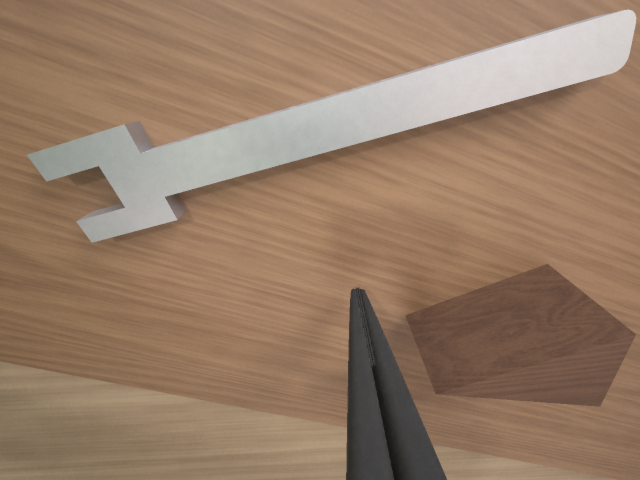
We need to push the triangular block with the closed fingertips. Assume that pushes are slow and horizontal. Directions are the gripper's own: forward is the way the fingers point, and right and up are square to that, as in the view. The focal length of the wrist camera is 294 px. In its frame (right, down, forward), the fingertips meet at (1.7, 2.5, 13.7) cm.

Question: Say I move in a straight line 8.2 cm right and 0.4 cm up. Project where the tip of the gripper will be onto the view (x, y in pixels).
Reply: (533, 287)

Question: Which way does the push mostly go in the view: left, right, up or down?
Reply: right

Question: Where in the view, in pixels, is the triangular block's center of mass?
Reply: (519, 336)

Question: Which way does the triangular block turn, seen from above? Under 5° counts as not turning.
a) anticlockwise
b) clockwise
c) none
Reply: b

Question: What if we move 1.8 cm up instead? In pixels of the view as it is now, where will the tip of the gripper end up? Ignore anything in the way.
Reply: (359, 261)

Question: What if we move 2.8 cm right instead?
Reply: (415, 294)
